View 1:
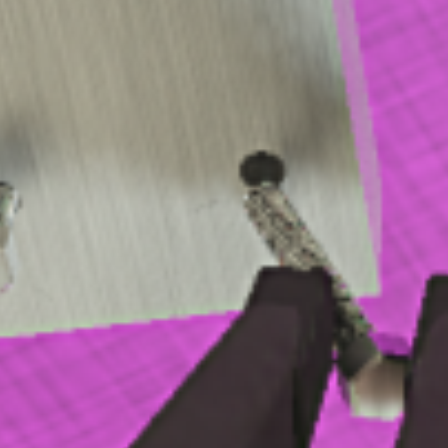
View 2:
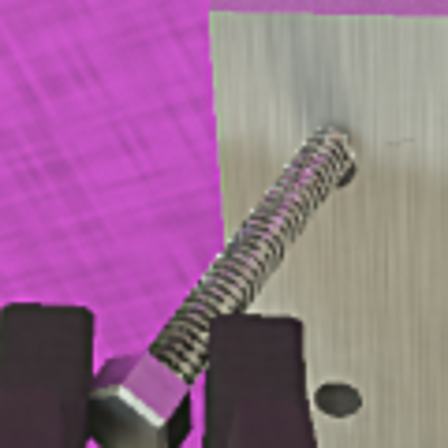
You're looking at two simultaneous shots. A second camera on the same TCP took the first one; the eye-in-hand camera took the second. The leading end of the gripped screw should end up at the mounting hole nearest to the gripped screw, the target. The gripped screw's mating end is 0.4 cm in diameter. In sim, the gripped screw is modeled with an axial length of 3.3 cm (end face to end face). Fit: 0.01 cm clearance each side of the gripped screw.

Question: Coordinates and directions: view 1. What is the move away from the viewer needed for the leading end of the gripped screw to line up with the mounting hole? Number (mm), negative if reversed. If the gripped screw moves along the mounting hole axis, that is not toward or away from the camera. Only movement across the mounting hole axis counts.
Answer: -3
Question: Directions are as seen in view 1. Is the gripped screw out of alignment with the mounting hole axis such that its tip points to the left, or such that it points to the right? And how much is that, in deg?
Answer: left, 20 degrees
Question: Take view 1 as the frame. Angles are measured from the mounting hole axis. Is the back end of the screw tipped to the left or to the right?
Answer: right
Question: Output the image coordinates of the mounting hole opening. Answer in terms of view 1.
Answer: (262, 171)
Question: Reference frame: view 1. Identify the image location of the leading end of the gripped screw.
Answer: (263, 200)
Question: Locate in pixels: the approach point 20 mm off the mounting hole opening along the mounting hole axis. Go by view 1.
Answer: (250, 286)
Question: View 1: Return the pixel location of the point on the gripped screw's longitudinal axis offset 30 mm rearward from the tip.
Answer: (374, 369)
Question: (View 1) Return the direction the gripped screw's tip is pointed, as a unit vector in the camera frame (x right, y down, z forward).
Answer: [-0.45, -0.48, 0.75]
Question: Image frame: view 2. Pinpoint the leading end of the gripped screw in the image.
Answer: (332, 147)
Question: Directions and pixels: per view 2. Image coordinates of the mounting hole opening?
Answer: (329, 168)
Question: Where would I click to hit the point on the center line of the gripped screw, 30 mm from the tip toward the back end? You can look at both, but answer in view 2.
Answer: (145, 399)
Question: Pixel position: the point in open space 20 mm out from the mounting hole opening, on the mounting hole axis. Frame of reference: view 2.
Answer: (310, 352)
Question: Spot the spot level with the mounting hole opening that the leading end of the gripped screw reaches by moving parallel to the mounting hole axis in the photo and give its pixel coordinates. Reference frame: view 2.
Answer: (332, 141)
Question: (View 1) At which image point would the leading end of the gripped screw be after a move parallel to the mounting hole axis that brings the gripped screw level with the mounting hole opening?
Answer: (263, 196)
